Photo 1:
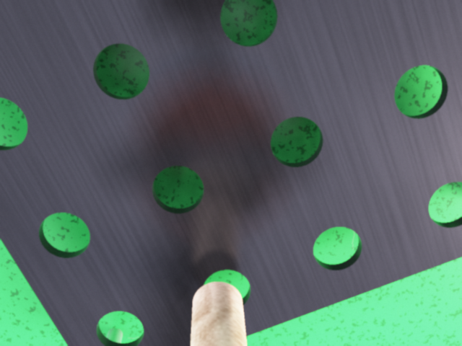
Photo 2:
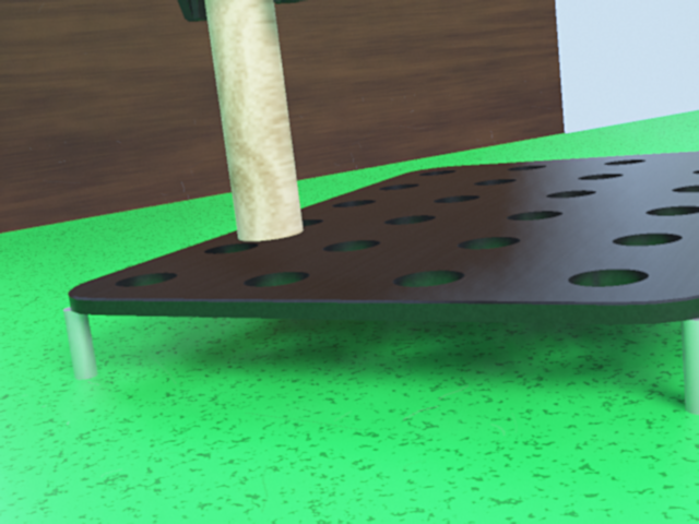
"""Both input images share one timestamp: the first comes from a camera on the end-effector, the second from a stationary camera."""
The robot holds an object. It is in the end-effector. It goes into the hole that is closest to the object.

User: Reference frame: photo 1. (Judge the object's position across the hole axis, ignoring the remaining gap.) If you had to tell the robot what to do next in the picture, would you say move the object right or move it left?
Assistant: I'd say move it right.
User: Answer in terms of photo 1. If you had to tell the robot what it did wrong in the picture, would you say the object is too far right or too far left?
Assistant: I'd say it's too far left.
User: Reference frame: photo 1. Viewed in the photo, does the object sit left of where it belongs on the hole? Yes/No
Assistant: Yes
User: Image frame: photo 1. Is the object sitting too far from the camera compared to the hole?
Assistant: No
